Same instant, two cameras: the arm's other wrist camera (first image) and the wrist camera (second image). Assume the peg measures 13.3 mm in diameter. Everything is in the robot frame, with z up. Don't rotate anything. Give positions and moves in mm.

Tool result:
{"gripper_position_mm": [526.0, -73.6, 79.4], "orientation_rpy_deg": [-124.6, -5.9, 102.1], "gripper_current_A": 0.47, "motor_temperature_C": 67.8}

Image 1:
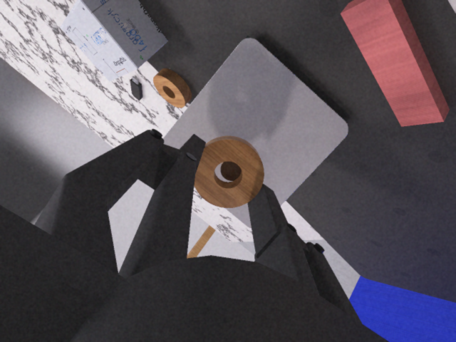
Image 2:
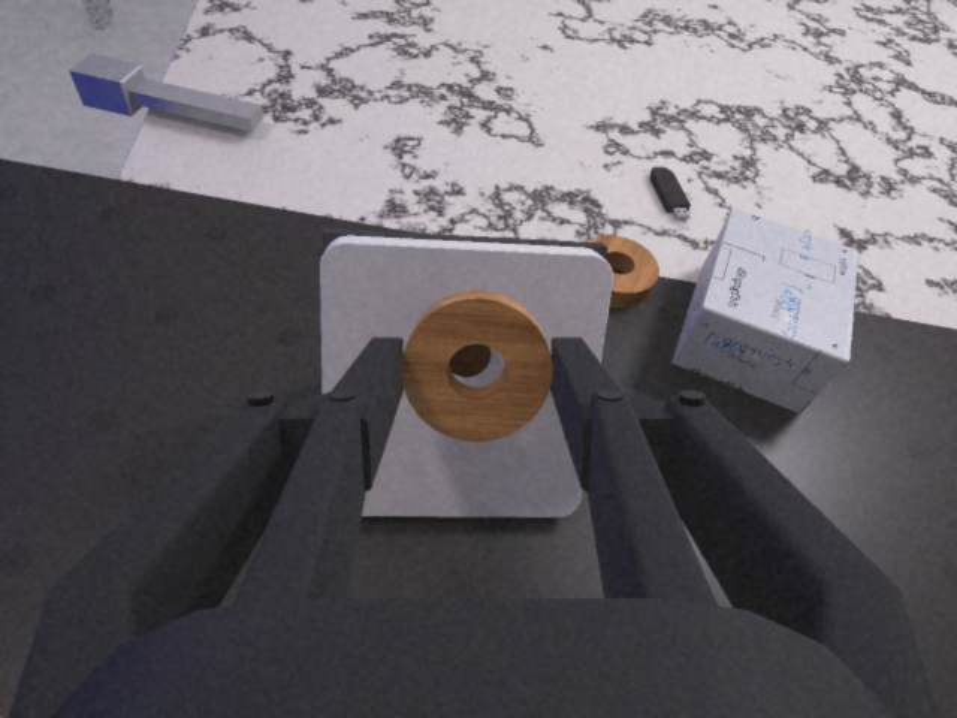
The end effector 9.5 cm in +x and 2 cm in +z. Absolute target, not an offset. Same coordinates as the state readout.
[621.0, -73.6, 99.4]
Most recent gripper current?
0.47 A
